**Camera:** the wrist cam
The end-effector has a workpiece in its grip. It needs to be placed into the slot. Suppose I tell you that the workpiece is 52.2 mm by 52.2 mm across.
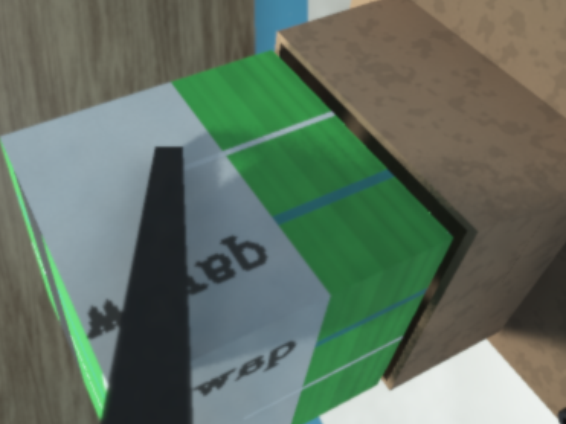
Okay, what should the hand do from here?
It's lined up and straight, so push it straight in.
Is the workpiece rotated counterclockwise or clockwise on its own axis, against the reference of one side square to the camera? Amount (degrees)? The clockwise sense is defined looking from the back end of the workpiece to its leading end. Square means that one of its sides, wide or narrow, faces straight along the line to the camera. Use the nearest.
counterclockwise, 30°
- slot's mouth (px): (335, 217)
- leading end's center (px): (326, 222)
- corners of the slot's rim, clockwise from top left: (280, 41), (467, 230), (386, 381), (259, 209)
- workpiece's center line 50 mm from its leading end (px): (99, 320)
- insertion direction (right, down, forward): [0.89, -0.34, 0.30]
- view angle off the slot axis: 62°
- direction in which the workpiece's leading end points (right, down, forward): [0.89, -0.34, 0.30]
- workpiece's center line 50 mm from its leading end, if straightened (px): (99, 319)
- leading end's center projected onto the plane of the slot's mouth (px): (335, 218)
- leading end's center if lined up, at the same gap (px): (326, 221)
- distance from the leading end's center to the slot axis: 0.3 mm
